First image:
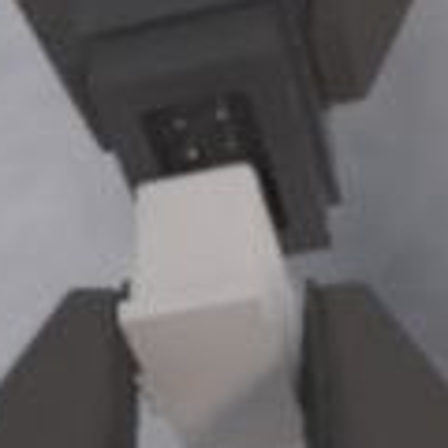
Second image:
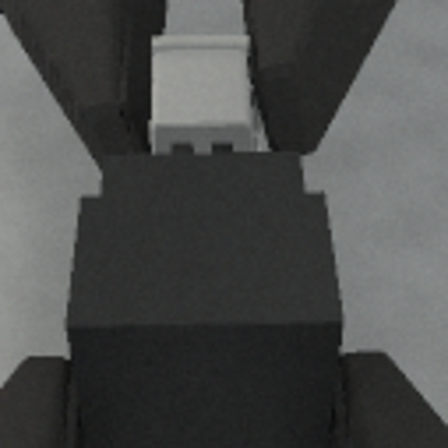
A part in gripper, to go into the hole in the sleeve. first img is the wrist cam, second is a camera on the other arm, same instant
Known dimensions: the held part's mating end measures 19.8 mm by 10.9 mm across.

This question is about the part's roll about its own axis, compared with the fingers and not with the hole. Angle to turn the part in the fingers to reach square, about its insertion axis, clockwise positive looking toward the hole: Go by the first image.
+13.8°
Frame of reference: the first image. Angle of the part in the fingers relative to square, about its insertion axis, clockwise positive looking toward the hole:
-13.8°
